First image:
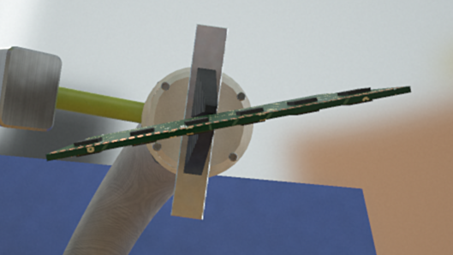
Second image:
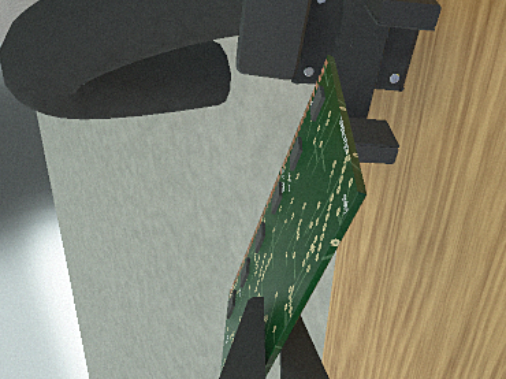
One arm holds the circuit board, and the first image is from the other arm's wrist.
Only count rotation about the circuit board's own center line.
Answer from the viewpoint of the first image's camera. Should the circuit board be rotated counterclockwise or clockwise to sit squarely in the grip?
clockwise
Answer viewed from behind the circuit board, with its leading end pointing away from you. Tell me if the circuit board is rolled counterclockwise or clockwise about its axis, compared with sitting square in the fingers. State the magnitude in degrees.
18° clockwise
